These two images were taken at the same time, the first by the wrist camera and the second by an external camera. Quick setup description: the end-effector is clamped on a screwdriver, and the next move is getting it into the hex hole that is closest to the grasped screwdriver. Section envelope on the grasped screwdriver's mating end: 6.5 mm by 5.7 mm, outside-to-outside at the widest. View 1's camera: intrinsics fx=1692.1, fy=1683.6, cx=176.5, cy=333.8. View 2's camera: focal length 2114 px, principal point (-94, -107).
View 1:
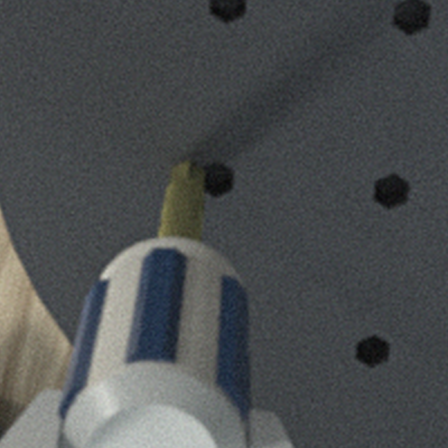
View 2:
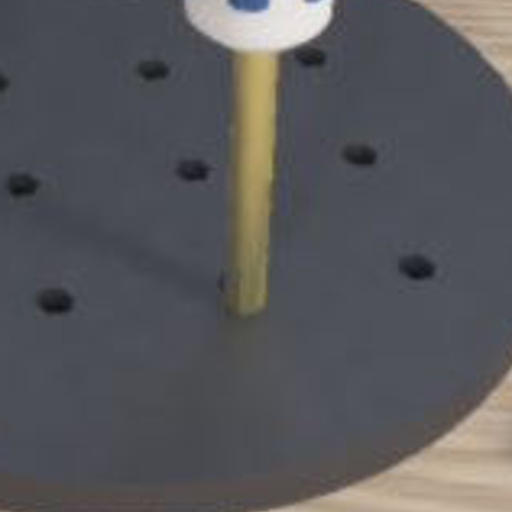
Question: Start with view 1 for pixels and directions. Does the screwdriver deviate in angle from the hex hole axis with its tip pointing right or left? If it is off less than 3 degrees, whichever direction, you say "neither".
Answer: neither
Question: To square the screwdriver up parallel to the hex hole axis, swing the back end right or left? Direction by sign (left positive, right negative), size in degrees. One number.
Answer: 0
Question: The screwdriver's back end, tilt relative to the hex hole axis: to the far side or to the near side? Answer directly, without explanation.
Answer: Near side
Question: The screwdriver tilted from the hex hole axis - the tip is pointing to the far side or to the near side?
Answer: Far side
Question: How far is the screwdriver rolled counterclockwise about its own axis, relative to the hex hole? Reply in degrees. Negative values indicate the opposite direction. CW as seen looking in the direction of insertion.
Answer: -2
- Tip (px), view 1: (187, 177)
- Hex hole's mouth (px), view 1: (216, 179)
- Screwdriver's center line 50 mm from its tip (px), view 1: (174, 284)
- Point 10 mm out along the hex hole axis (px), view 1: (214, 201)
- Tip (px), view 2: (244, 303)
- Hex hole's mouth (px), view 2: (237, 284)
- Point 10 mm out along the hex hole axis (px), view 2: (242, 238)
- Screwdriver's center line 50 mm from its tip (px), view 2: (255, 56)
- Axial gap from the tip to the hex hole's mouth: 0.3 mm
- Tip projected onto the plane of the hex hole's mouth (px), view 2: (244, 304)
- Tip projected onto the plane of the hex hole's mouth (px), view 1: (187, 177)
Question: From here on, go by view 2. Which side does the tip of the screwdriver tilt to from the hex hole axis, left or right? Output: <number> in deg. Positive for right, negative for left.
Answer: 3
